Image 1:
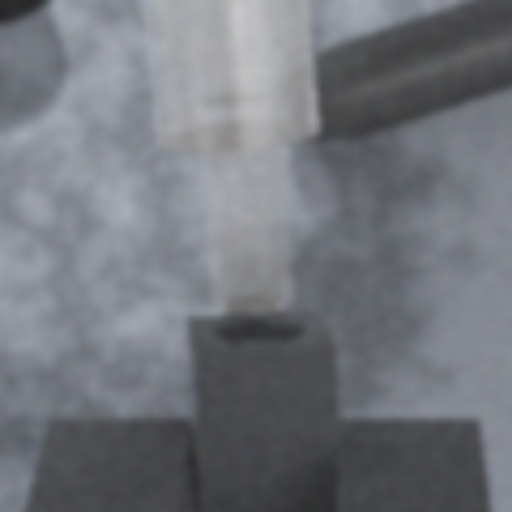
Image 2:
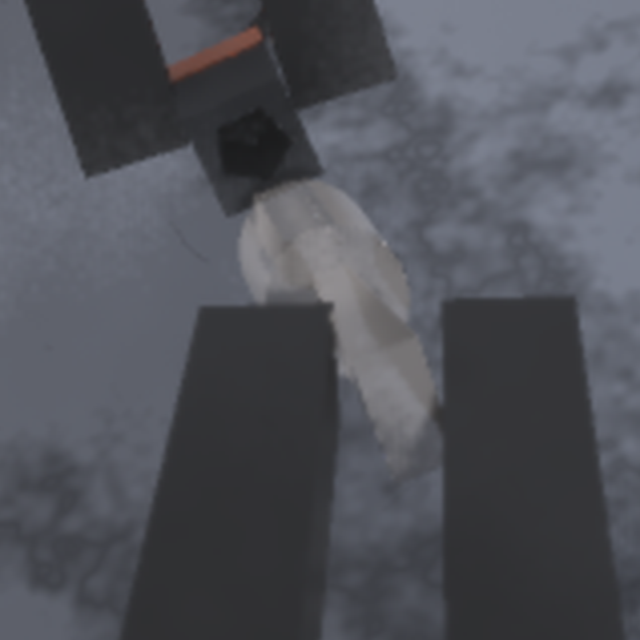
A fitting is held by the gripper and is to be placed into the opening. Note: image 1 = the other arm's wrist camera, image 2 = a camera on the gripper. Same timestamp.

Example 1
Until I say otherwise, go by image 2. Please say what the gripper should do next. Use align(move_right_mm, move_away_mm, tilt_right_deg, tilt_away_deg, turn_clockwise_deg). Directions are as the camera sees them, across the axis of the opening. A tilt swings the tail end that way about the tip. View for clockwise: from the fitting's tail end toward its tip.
align(-0.5, -7.6, -3, 1, -5)
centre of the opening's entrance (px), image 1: (259, 330)
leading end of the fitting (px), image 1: (252, 304)
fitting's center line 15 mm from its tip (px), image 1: (237, 128)
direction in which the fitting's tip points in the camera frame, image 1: [0.08, 0.97, 0.21]
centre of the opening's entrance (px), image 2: (253, 147)
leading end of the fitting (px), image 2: (283, 212)
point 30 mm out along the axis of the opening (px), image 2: (287, 239)
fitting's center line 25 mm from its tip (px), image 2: (327, 284)
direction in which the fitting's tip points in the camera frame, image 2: [-0.27, -0.23, 0.93]
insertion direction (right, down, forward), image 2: [-0.22, -0.27, 0.94]
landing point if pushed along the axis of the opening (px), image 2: (282, 211)
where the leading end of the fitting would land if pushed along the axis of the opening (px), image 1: (252, 308)

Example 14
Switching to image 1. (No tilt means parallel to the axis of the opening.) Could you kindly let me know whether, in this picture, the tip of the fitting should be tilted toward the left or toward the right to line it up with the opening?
The tip should be tilted toward the left.

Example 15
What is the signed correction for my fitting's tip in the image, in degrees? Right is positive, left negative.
-3°

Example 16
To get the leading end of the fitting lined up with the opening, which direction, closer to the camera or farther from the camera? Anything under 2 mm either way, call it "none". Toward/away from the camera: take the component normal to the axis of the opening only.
closer

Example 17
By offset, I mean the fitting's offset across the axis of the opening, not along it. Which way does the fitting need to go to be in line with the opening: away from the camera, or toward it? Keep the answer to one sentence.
It needs to go toward the camera.
